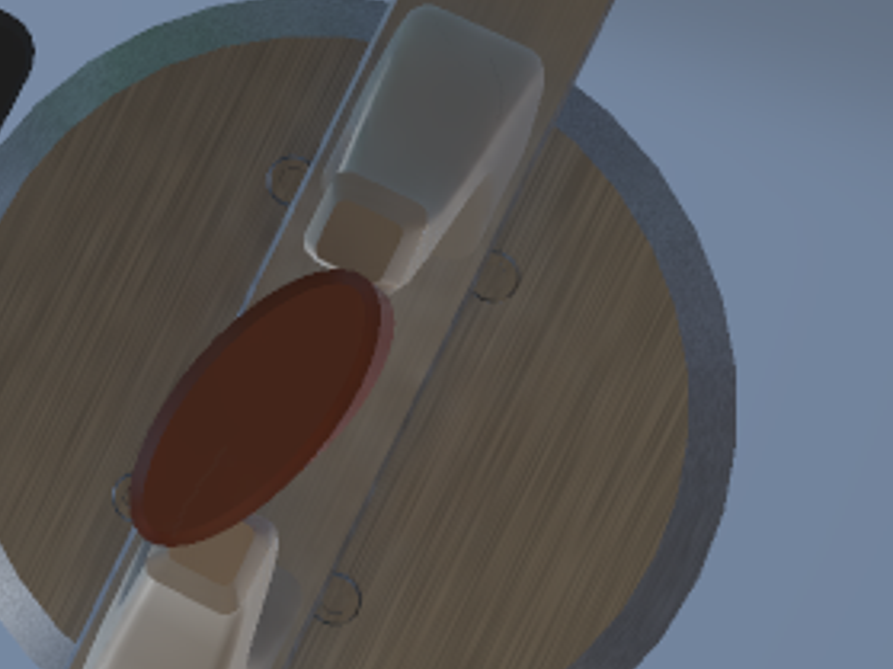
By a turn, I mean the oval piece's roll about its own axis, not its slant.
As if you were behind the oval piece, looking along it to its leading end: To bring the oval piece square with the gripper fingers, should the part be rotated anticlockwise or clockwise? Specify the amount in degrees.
14° clockwise
